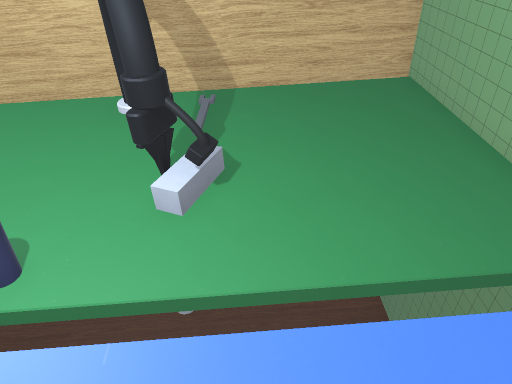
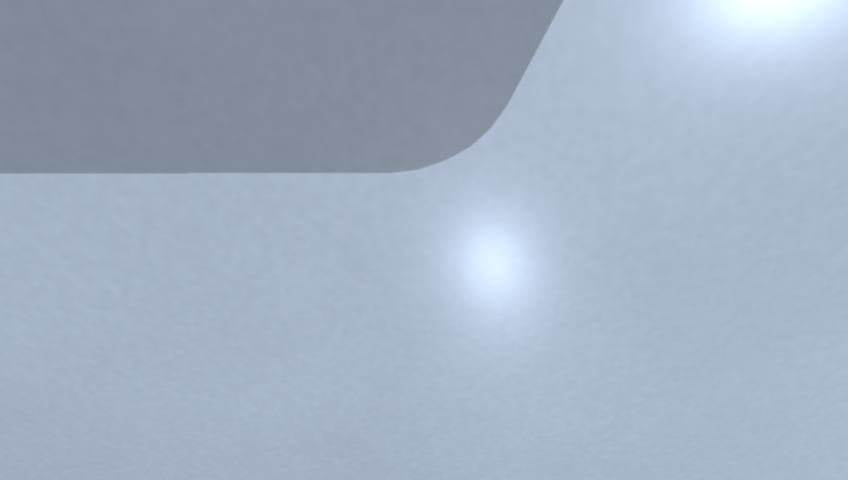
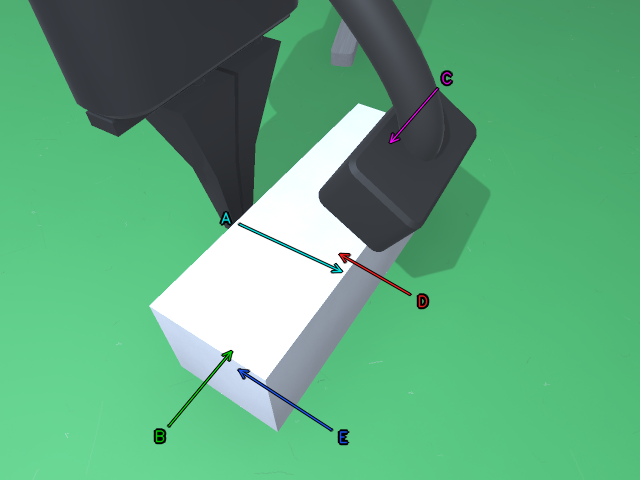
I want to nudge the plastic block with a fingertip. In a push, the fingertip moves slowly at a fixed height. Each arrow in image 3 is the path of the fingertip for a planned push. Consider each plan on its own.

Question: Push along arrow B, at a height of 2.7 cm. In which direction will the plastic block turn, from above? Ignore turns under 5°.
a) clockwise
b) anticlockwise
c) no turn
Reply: c

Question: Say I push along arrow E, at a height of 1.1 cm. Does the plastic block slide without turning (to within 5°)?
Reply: No.

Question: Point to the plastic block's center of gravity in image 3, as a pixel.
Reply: [324, 243]
